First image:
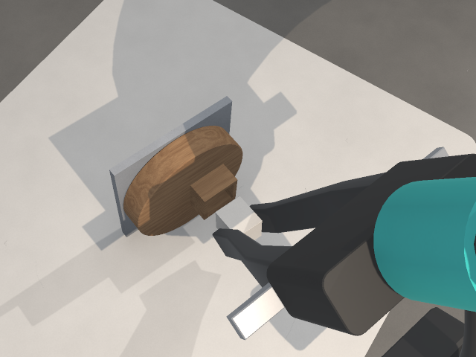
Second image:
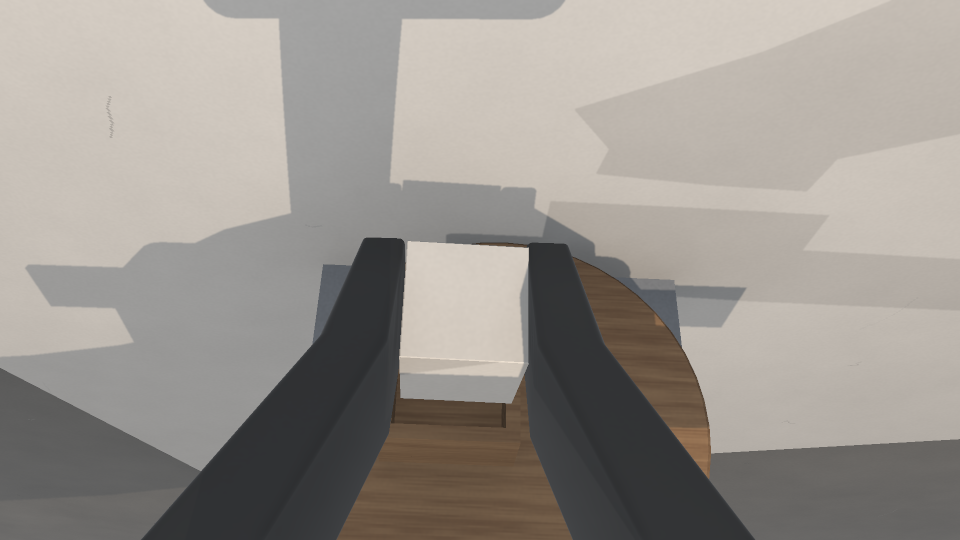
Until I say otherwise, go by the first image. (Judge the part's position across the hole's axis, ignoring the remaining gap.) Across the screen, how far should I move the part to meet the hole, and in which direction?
1 mm to the right

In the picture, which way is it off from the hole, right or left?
left

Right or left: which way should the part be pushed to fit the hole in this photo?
It should be pushed to the right.

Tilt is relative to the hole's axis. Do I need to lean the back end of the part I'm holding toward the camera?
No.

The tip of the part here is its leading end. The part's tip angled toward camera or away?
away

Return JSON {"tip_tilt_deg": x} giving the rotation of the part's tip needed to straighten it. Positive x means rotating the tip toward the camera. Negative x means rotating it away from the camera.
{"tip_tilt_deg": 6}
